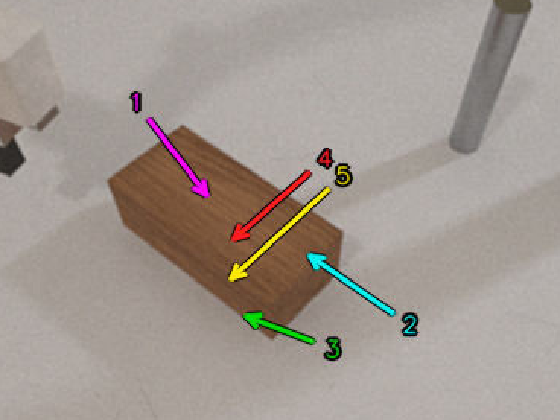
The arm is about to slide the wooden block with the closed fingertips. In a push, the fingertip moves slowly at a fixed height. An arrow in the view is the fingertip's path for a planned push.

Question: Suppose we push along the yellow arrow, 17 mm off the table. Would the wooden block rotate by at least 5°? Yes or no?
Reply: Yes
